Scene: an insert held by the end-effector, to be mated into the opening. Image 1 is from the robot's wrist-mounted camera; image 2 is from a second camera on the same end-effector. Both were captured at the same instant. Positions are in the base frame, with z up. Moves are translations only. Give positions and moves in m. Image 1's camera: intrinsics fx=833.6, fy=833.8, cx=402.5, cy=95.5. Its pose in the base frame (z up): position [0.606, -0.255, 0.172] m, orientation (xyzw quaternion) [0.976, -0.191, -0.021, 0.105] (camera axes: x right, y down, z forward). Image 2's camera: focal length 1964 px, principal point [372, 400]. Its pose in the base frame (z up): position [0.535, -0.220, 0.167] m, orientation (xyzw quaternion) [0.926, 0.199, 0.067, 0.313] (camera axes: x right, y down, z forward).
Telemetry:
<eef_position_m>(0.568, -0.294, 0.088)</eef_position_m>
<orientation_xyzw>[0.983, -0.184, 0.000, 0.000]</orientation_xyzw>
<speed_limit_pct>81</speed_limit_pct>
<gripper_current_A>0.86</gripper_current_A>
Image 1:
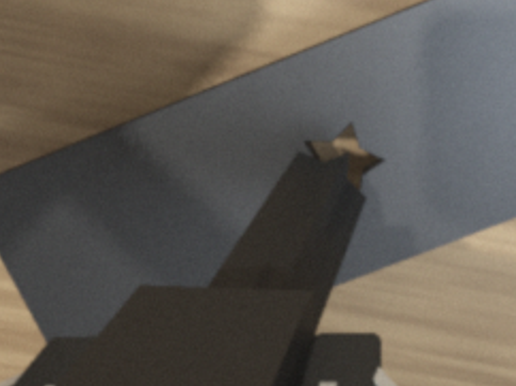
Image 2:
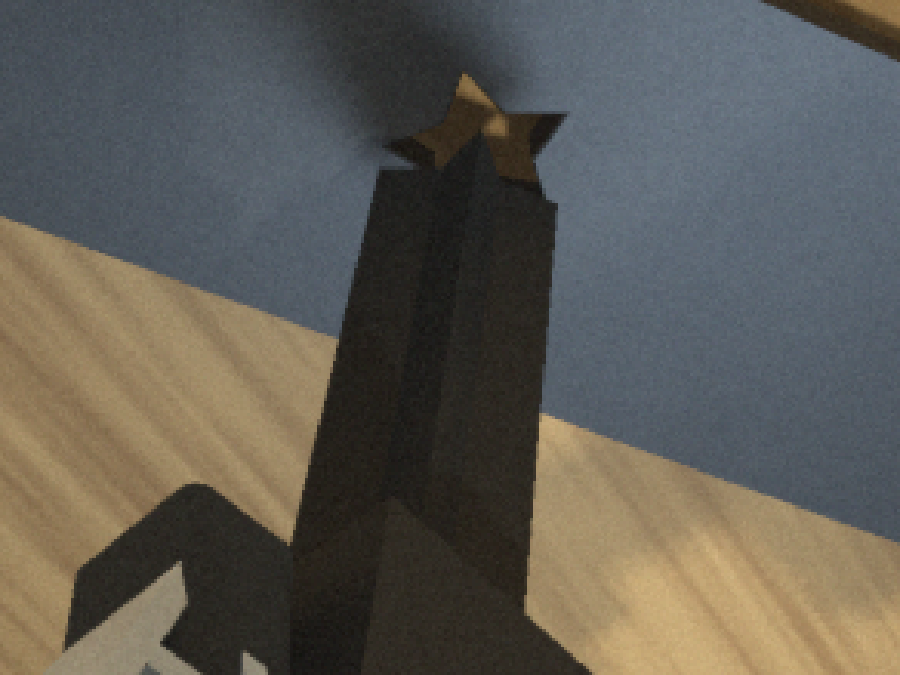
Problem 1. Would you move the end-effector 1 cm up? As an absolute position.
(0.568, -0.294, 0.098)
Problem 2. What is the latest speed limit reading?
81%
